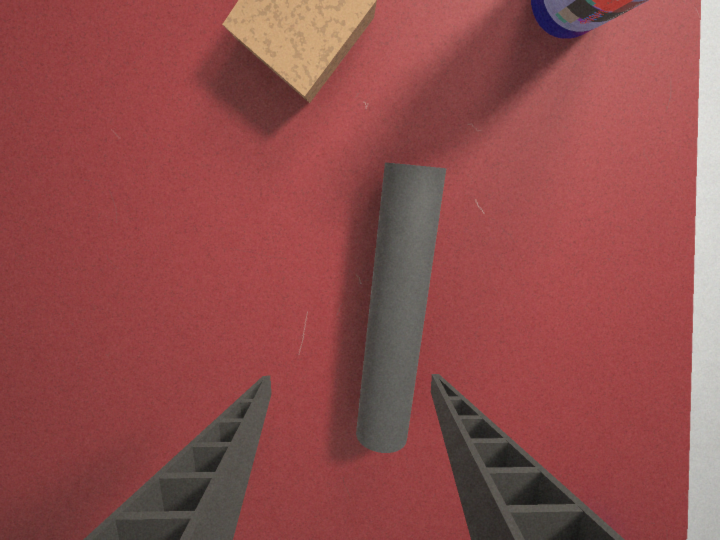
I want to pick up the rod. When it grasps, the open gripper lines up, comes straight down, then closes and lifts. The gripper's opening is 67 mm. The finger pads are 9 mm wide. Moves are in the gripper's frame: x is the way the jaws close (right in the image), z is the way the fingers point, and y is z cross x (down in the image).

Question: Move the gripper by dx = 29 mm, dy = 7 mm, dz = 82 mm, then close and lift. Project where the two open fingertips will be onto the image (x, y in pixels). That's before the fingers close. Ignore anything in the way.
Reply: (343, 323) and (451, 322)

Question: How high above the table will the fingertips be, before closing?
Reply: 33 mm

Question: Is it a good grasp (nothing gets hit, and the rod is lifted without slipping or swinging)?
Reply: No.

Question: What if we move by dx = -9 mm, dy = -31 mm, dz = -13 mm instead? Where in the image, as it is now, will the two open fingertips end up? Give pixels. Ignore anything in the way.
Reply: (234, 328) and (416, 326)

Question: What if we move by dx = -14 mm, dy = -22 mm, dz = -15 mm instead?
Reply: (222, 353) and (404, 351)
